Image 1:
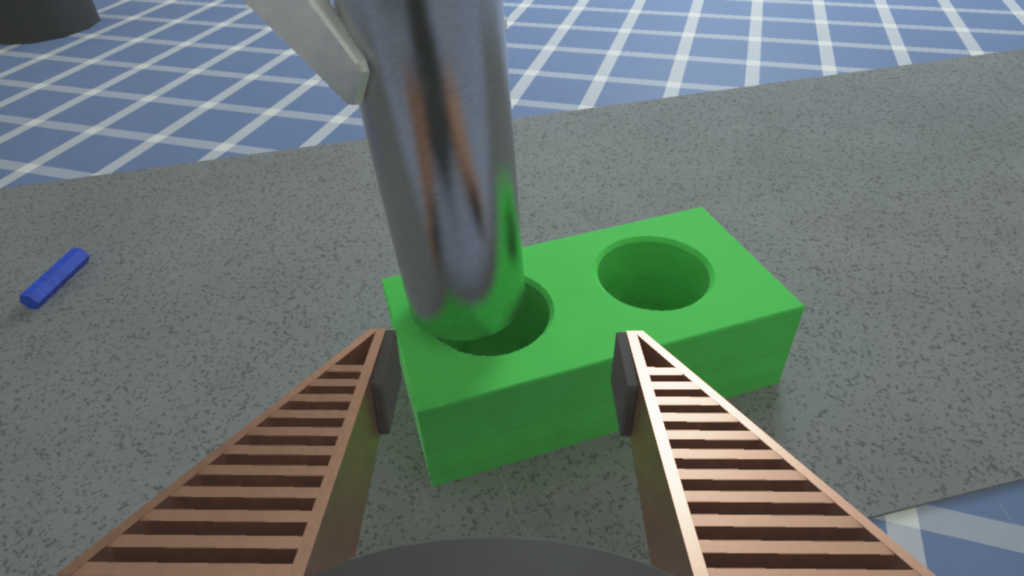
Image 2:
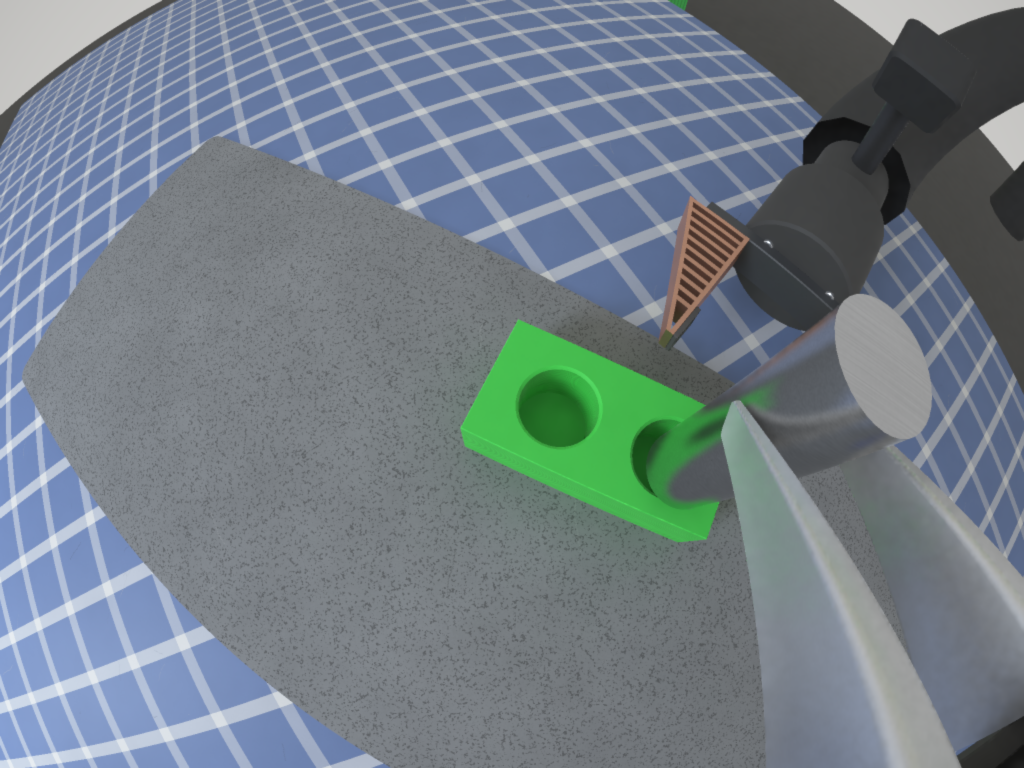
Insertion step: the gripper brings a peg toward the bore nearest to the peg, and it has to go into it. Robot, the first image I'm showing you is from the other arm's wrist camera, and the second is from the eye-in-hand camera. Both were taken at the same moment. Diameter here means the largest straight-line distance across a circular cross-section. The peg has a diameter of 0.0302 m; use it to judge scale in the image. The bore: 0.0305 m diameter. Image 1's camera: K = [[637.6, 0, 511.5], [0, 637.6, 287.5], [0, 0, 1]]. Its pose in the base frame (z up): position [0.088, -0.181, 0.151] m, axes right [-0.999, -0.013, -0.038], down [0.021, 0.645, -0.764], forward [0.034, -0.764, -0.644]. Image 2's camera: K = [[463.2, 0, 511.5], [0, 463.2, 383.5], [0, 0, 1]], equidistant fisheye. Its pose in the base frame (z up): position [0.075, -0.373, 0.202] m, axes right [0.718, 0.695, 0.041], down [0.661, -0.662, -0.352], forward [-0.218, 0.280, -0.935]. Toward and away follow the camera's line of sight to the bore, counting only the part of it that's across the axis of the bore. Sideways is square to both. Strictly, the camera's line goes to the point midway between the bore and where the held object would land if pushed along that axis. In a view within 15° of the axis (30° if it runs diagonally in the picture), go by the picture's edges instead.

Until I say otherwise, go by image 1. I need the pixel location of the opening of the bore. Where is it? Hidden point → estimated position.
(491, 310)

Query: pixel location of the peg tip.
(467, 297)

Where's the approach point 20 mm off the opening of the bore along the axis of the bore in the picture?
(486, 248)

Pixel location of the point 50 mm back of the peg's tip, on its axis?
(438, 120)

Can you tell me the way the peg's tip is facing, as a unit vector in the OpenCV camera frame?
[0.07, 0.74, 0.67]

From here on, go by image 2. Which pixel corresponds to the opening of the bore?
(671, 457)

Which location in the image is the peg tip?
(683, 469)

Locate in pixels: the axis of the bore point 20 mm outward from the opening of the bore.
(692, 444)

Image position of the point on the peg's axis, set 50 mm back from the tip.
(758, 433)

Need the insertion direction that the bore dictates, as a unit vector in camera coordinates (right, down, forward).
[-0.04, 0.35, 0.93]

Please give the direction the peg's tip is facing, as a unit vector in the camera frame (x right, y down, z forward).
[-0.09, 0.36, 0.93]

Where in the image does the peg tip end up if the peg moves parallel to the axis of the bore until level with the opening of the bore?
(680, 470)

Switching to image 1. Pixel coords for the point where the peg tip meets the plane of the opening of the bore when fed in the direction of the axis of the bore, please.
(468, 307)

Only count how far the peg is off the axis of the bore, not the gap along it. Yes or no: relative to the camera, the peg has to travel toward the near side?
Yes

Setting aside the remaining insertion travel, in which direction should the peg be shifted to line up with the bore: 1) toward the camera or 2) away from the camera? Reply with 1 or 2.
1

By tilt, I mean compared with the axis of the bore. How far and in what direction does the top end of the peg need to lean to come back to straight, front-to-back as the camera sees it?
2° away from the camera

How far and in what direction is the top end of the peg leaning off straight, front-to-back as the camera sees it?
2° toward the camera

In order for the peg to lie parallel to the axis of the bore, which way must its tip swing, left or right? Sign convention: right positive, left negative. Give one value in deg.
-2

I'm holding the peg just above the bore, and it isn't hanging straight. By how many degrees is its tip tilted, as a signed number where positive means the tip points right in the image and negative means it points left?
2°

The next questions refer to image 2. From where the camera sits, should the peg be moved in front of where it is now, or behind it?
in front

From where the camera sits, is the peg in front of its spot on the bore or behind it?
behind
